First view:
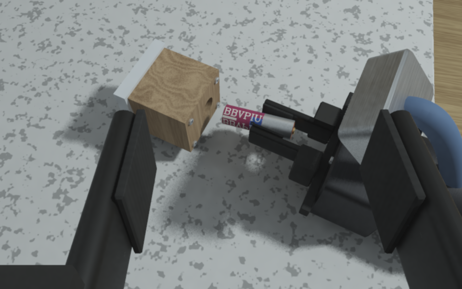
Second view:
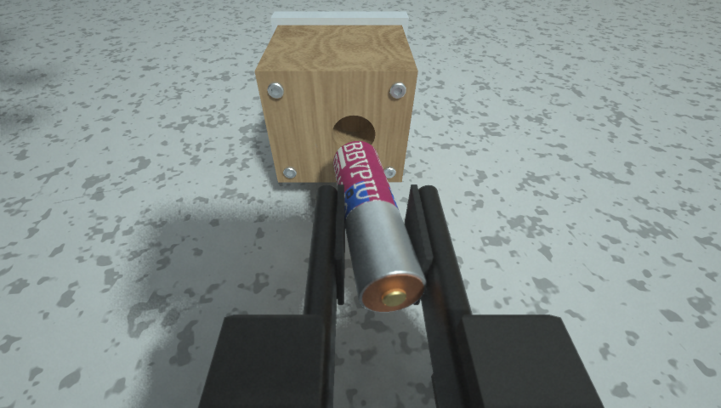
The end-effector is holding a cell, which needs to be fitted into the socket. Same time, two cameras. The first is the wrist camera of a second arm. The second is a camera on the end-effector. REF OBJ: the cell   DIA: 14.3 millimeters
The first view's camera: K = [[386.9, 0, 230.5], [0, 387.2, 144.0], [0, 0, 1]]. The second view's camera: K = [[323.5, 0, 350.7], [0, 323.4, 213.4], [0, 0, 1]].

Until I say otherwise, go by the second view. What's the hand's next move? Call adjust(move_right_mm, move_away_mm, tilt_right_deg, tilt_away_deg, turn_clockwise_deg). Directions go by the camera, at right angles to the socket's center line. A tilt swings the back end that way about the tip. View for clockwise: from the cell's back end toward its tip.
adjust(-0.6, -0.7, -8, 3, 0)
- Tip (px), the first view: (224, 113)
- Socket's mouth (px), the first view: (207, 107)
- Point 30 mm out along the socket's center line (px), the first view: (245, 122)
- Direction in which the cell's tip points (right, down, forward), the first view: [-0.95, -0.25, 0.18]
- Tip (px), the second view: (355, 160)
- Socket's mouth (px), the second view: (353, 135)
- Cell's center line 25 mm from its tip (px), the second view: (370, 213)
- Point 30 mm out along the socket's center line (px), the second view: (354, 194)
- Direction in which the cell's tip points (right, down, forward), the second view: [-0.14, -0.67, 0.73]
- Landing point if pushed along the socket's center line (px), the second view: (355, 137)
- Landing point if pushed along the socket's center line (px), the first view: (208, 106)
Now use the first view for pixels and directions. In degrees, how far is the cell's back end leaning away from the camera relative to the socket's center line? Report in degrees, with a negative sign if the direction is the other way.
+1
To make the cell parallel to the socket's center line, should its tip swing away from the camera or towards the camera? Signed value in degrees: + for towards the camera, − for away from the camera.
-1
